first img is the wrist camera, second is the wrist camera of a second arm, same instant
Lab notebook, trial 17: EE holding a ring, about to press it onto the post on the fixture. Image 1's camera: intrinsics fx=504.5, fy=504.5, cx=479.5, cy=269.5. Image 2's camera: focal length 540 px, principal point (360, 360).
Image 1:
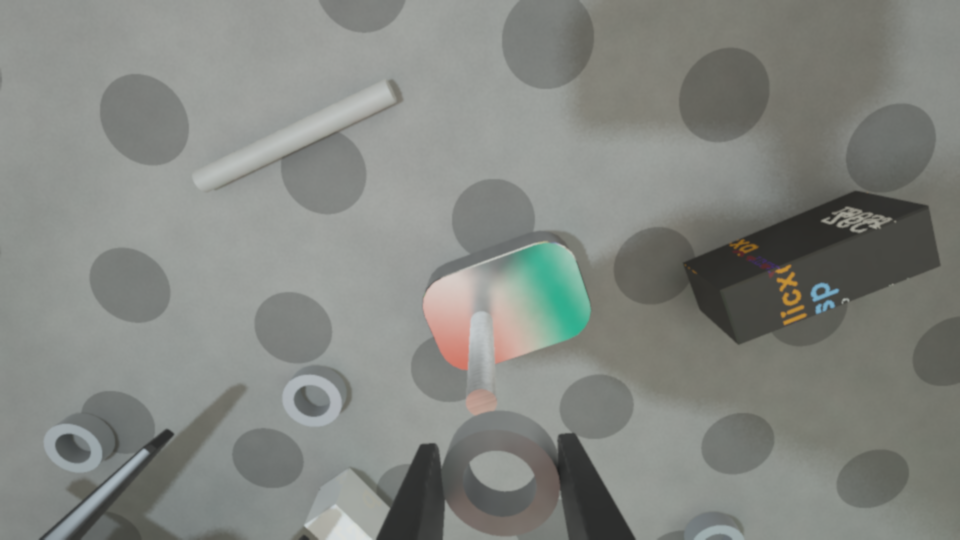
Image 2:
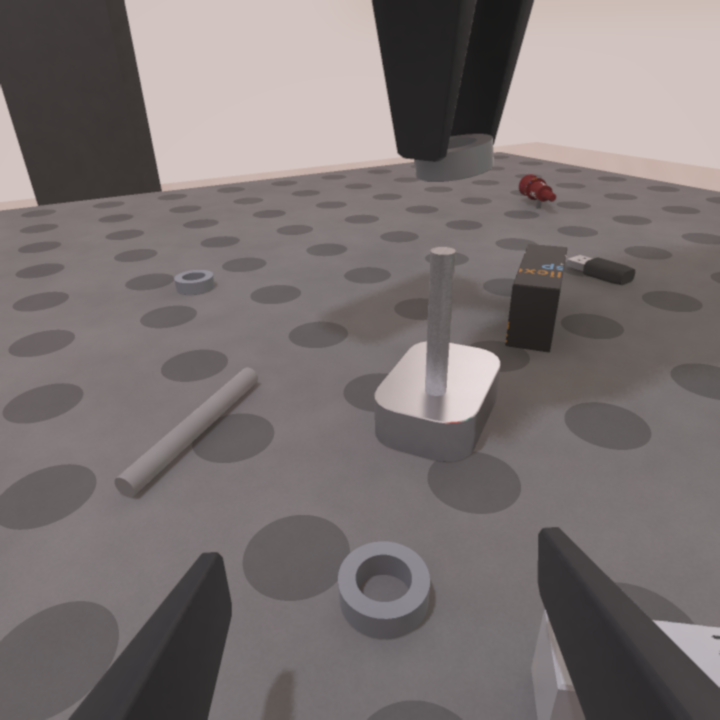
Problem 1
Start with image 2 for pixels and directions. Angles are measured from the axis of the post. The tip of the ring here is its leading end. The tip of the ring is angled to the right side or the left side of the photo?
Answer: It is angled to the right side.
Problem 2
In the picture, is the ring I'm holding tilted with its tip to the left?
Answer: No
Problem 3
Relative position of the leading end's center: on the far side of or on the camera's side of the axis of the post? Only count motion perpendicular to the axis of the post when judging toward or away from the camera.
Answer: far side
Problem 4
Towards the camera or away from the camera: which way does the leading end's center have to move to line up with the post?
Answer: towards
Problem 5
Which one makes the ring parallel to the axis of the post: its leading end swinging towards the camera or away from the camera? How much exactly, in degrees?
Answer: towards, 3°
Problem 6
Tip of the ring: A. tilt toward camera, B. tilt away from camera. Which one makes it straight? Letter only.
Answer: A
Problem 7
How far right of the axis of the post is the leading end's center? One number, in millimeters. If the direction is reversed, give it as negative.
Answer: +1.9
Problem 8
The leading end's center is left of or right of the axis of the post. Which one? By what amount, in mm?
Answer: right, 1.9 mm
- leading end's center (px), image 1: (502, 460)
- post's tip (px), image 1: (481, 402)
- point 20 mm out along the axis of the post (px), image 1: (481, 459)
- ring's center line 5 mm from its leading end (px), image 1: (500, 476)
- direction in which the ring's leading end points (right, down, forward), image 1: [0.13, -0.21, 0.97]
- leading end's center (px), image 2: (454, 171)
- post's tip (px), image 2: (443, 250)
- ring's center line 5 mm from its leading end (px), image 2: (452, 152)
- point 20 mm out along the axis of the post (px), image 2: (446, 179)
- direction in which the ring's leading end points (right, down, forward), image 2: [0.18, 0.85, 0.50]
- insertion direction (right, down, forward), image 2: [0.02, 0.87, 0.49]
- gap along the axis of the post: 21.5 mm
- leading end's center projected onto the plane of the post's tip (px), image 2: (449, 246)
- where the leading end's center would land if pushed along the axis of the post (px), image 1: (499, 400)
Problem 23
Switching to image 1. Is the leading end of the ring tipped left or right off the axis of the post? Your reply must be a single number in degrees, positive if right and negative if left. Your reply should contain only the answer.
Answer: +7
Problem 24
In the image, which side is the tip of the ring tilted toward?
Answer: Right
